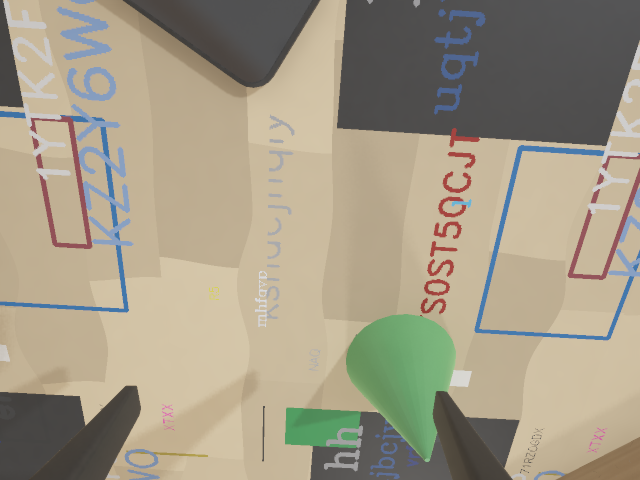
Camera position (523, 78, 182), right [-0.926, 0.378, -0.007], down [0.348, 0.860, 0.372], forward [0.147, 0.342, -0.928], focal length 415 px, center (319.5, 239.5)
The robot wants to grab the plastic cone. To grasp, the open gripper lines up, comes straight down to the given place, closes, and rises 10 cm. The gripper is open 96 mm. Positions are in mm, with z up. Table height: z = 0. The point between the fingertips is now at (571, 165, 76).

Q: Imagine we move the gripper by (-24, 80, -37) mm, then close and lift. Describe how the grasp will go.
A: The fingers miss it, and close on air.

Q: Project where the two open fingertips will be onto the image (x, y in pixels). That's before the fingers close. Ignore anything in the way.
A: (307, 449) and (513, 453)
